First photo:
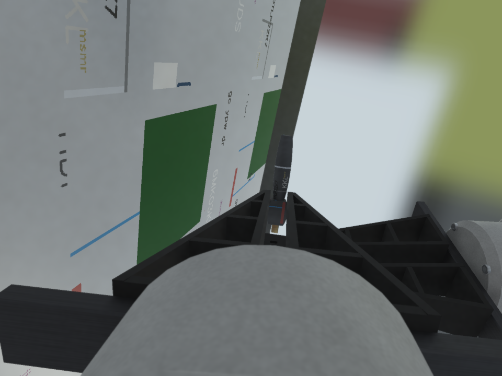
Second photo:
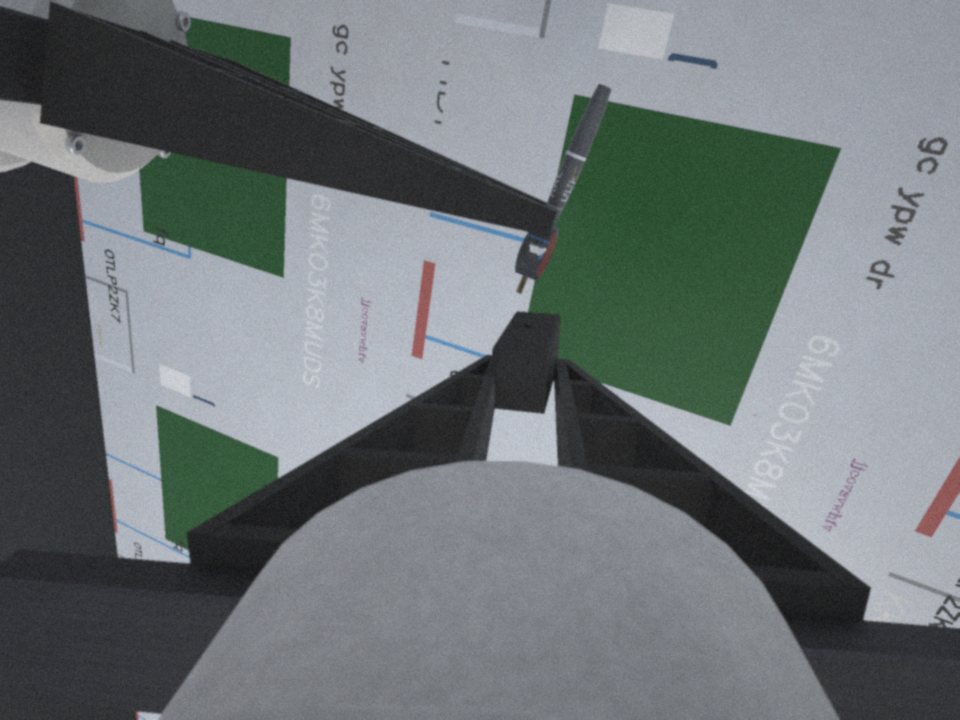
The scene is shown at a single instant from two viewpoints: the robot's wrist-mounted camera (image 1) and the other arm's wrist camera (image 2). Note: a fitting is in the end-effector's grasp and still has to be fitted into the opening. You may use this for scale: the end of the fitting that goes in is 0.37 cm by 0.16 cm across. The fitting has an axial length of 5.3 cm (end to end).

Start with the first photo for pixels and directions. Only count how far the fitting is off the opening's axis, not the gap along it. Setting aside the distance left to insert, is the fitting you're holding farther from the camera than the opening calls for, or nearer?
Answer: Nearer
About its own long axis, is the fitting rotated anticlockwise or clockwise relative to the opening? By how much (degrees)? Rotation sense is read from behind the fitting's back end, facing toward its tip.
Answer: Can't tell exactly from this view: probably between 22° clockwise and 14° anticlockwise. A closer look or another angle would help.
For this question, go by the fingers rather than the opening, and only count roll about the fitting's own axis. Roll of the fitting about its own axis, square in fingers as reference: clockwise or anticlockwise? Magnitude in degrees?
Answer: Unclear from this view: probably between 24° clockwise and 11° anticlockwise. A closer look or another angle would help.
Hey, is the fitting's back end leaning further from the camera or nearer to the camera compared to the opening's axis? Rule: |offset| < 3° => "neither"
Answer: Further
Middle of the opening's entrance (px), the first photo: (273, 241)
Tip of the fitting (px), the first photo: (274, 232)
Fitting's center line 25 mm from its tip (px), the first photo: (280, 187)
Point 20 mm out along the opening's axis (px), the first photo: (276, 213)
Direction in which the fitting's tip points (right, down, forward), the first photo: [-0.11, 0.97, 0.21]
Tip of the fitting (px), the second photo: (519, 291)
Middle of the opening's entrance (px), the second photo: (527, 326)
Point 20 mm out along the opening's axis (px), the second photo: (531, 250)
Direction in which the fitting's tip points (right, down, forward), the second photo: [-0.36, 0.87, 0.35]
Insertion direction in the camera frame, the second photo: [-0.03, 0.95, 0.30]
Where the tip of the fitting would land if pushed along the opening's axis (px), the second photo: (517, 325)
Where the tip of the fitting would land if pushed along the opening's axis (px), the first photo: (273, 245)
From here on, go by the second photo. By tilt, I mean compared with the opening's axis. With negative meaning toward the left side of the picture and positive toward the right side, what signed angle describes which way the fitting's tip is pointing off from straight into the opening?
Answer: -19°
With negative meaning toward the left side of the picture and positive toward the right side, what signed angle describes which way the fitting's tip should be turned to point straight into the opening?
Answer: +19°
